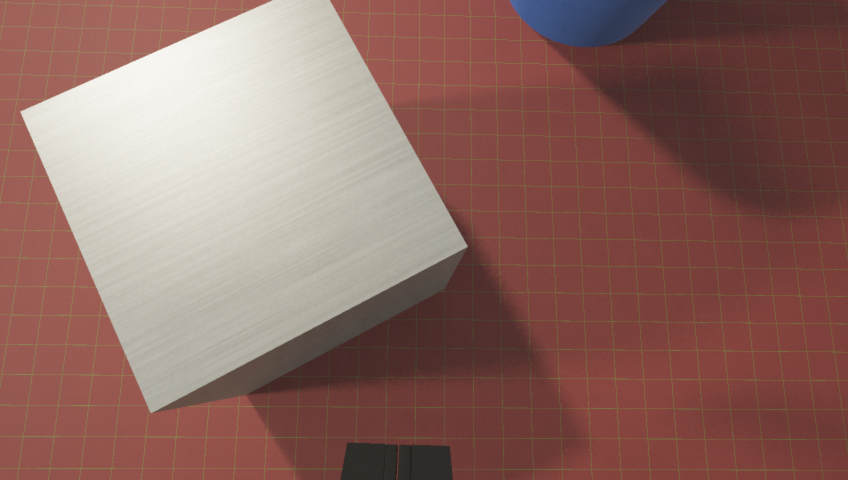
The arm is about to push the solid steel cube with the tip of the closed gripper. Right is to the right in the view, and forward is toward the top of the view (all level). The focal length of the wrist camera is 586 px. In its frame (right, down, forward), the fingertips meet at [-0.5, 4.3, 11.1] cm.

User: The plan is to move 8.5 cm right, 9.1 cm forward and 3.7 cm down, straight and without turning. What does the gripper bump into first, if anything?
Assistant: Nothing
